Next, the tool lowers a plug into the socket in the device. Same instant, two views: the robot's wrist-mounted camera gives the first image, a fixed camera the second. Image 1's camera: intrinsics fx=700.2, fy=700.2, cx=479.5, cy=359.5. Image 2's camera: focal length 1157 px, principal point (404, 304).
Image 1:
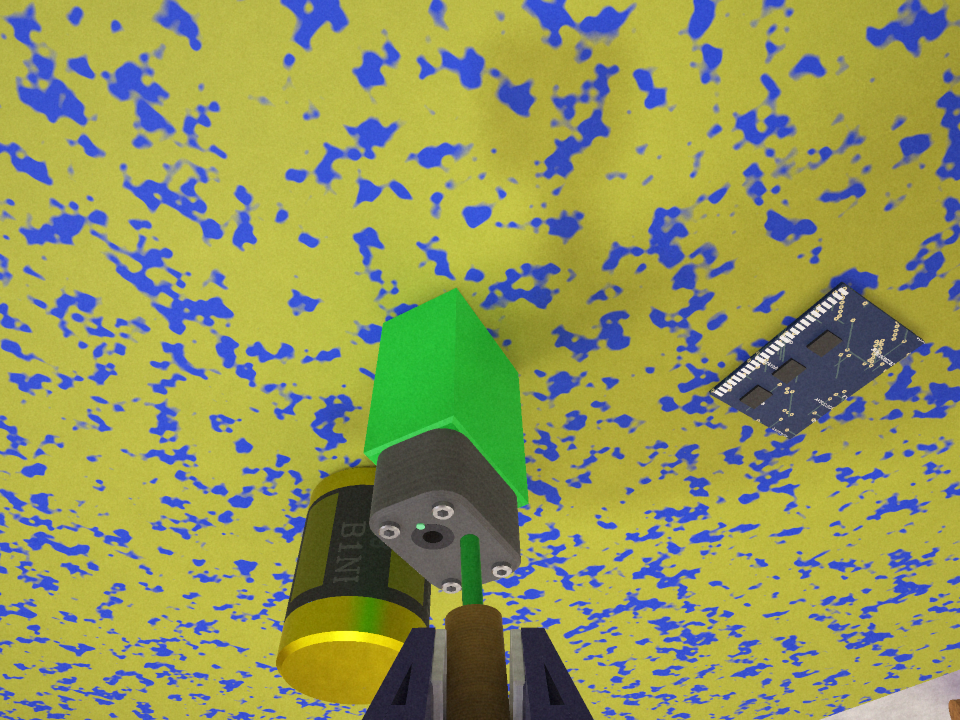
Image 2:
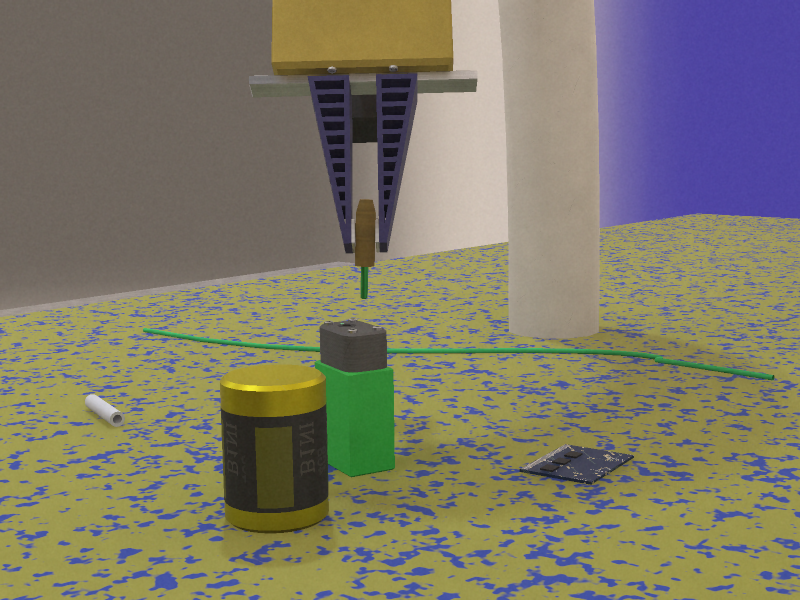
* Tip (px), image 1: (469, 537)
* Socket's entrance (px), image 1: (432, 536)
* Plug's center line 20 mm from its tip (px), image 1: (474, 629)
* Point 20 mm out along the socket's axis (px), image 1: (429, 616)
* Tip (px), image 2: (363, 298)
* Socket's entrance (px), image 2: (346, 325)
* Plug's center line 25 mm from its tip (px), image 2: (365, 252)
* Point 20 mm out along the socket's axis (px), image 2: (346, 288)
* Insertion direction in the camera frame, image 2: [0.01, 0.99, 0.16]
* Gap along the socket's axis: 11.7 mm
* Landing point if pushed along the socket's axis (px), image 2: (364, 319)
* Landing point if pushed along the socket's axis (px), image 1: (469, 492)
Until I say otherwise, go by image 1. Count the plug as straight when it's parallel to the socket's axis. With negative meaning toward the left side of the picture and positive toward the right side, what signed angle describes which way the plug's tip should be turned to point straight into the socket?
+2°
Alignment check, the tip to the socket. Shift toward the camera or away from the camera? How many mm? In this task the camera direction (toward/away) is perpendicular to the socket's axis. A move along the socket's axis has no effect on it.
Away, 16.7 mm
